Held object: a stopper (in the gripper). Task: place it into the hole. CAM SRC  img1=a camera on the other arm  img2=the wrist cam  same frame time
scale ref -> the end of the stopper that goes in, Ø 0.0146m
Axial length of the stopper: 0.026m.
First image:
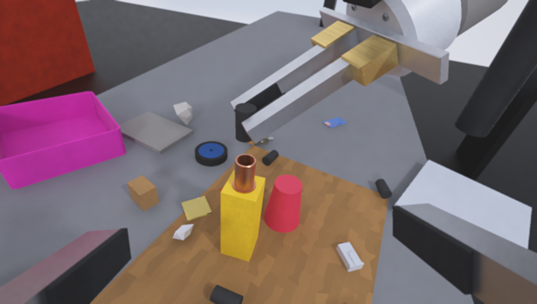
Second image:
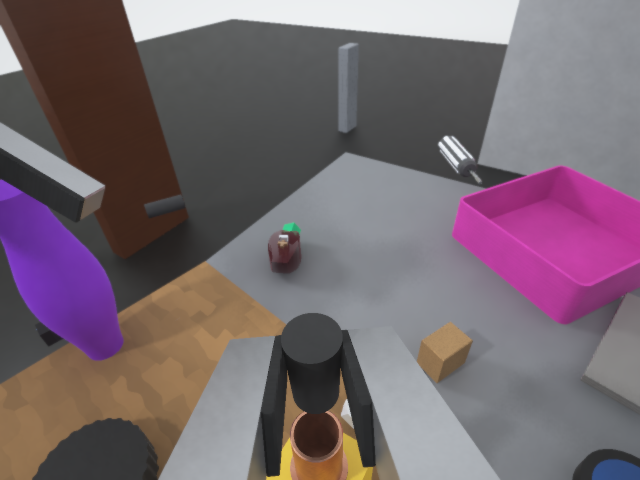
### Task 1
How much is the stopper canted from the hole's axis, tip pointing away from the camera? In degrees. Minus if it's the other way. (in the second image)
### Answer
0

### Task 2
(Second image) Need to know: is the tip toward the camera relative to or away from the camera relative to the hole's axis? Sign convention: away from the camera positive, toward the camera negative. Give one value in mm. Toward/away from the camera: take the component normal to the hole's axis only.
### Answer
2.1

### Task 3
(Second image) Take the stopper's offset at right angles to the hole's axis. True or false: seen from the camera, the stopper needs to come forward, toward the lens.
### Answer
True
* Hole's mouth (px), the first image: (245, 160)
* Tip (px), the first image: (244, 137)
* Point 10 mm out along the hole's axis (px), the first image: (246, 150)
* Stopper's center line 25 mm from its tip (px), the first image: (245, 108)
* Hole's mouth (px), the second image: (316, 433)
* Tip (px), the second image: (315, 391)
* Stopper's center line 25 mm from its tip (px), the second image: (311, 338)
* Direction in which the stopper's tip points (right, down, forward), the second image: [0.03, 0.78, 0.63]
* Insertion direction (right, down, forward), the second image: [0.03, 0.78, 0.63]
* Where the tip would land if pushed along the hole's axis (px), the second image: (318, 426)
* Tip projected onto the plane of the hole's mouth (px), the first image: (243, 159)
